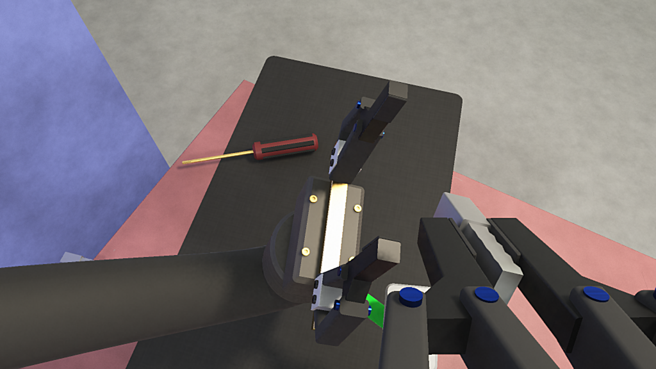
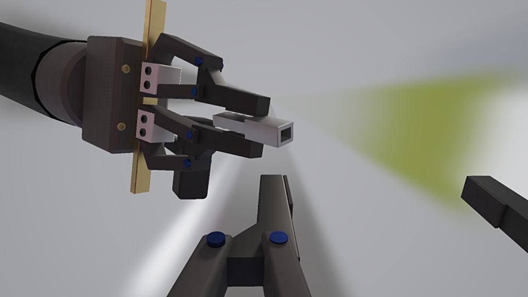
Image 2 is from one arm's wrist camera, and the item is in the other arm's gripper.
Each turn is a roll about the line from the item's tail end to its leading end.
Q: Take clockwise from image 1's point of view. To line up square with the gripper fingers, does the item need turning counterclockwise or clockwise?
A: counterclockwise

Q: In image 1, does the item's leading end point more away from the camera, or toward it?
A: away
